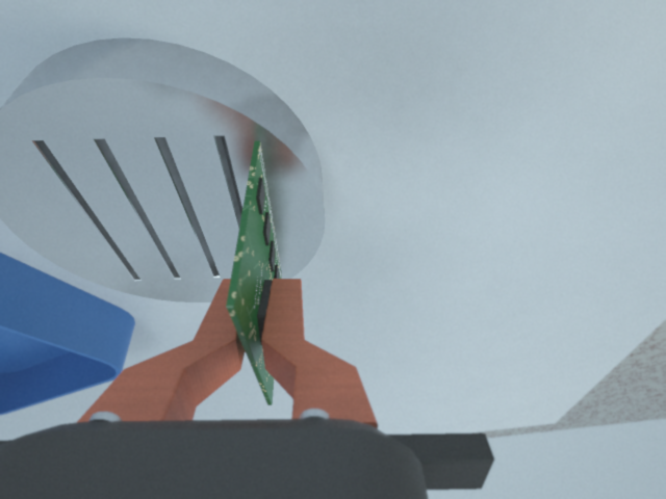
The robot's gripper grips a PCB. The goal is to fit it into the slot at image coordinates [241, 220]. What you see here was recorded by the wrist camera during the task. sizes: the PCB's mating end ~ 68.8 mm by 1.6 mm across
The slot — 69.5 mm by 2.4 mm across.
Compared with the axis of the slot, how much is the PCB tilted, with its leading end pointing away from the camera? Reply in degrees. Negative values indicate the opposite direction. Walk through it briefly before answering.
If it were straight, the PCB would be seen about 48° from end-on
It's seen about 49° from end-on
Its rear end leans 49 - 48 = 1° away from the camera, so its leading end points toward the camera
Answer: -1
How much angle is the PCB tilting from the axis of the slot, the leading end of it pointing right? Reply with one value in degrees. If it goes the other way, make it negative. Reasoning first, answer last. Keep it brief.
Leading end at (271, 221)
50 mm back along its center line: (256, 357)
If it were straight, that would be at (264, 357)
The difference has a component of 8.2 px left
At about 3.7 px/mm, that's 8.2 / 3.7 = 2.2 mm
Its rear end leans asin(2.2 / 50) = 3° that way, so its leading end points right
Answer: +3
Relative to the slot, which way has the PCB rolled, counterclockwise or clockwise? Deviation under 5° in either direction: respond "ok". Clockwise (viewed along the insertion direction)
ok
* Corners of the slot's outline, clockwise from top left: (215, 138), (224, 138), (258, 274), (252, 274)
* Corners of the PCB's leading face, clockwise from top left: (255, 144), (260, 144), (281, 273), (278, 273)
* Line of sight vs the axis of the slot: 49°
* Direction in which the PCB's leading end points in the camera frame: [-0.02, -0.79, 0.61]
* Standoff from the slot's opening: 0.2 mm
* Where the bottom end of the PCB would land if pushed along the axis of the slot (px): (271, 220)
